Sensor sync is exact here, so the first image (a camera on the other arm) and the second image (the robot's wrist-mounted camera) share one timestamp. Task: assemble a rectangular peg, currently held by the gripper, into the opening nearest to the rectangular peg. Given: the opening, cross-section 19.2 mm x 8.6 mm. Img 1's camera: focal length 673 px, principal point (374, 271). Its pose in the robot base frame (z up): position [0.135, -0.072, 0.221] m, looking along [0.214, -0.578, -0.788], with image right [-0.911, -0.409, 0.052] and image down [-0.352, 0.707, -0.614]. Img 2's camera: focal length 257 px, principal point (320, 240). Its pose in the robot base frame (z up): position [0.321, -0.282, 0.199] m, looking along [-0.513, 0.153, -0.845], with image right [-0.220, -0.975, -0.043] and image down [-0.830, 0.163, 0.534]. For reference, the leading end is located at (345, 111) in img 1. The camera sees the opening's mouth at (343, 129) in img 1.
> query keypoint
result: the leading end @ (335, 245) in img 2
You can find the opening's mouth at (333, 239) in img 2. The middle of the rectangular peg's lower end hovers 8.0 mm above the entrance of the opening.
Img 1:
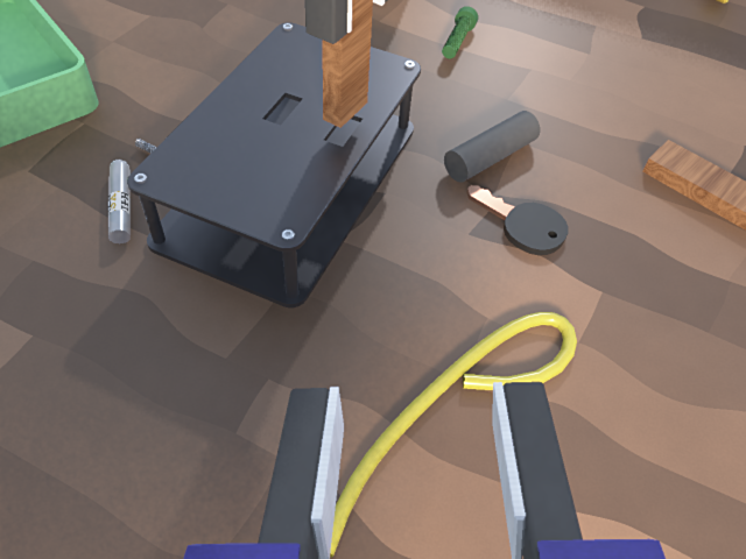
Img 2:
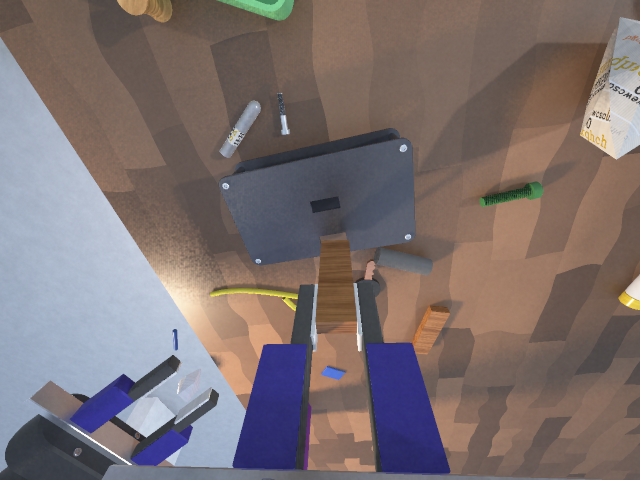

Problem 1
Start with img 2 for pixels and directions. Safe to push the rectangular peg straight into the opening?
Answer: Not yet. Roll the rectangular peg 8° anticlockwise, as seen from its rear end. Move the rectangular peg 1.4 mm to the left. Then slide it straight in.
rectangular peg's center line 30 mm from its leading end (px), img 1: (347, 44)
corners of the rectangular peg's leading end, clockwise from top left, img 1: (323, 119), (350, 95), (367, 102), (340, 128)
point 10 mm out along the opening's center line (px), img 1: (343, 109)
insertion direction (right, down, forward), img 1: [-0.05, 0.61, 0.79]
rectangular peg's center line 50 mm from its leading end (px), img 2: (336, 297)
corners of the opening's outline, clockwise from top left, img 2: (318, 236), (345, 232), (347, 242), (321, 246)
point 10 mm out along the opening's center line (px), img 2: (333, 247)
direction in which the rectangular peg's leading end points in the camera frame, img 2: [0.04, -0.53, 0.84]
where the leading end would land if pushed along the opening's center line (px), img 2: (335, 239)
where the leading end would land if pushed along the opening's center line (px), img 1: (345, 127)
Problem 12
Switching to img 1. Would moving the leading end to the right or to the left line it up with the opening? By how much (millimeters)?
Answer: left, 0.7 mm
